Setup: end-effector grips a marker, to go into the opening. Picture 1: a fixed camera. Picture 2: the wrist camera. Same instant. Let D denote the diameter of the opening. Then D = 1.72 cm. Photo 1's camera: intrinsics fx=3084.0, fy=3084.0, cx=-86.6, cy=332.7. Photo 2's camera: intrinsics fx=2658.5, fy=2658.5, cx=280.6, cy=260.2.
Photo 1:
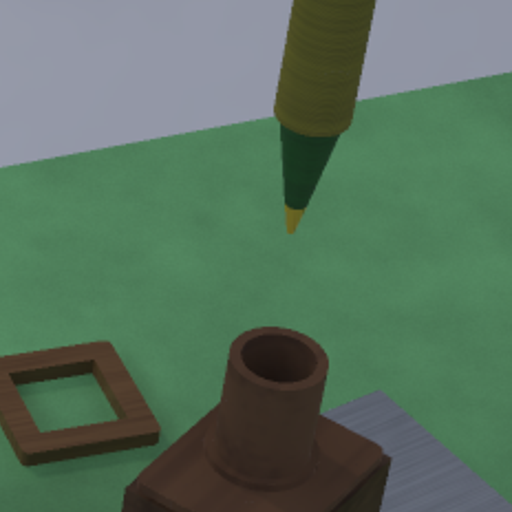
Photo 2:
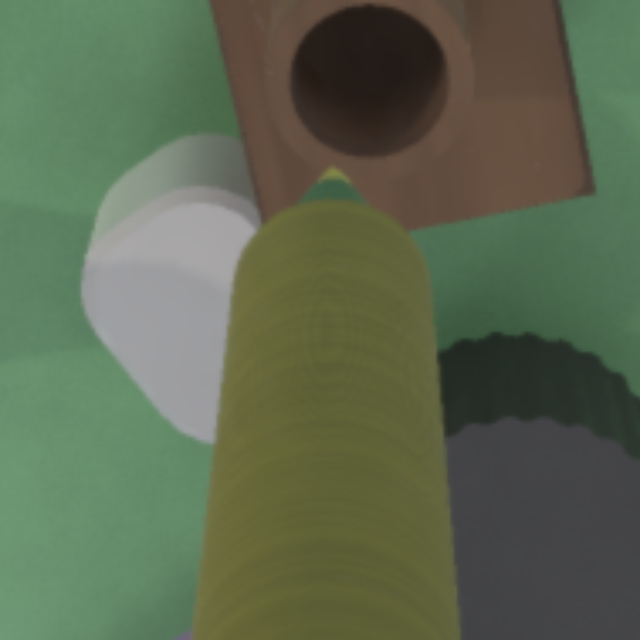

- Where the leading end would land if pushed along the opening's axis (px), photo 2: (334, 79)
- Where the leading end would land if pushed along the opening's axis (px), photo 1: (268, 349)
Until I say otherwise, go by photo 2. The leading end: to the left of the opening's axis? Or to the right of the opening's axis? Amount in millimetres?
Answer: Left, 3.7 mm
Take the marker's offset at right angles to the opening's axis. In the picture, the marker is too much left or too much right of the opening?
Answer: Too much left
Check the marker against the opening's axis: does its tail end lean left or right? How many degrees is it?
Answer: 0 degrees
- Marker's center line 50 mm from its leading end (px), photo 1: (326, 40)
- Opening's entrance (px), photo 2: (369, 81)
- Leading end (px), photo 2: (333, 176)
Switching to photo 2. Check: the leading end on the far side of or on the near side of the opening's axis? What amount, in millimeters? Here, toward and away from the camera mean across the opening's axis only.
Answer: Near side, 0.3 mm
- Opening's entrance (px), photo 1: (279, 358)
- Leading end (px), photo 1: (290, 231)
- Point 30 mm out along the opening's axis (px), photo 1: (299, 252)
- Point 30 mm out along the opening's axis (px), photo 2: (371, 168)
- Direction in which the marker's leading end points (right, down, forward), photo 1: [-0.07, 0.77, 0.63]
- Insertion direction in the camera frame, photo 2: [0.02, -0.34, 0.94]
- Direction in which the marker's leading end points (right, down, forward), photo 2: [0.02, -0.34, 0.94]
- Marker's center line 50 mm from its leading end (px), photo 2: (330, 378)
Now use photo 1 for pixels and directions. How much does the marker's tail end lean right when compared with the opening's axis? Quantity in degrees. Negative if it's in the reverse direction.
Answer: 0
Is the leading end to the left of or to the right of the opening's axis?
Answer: Left
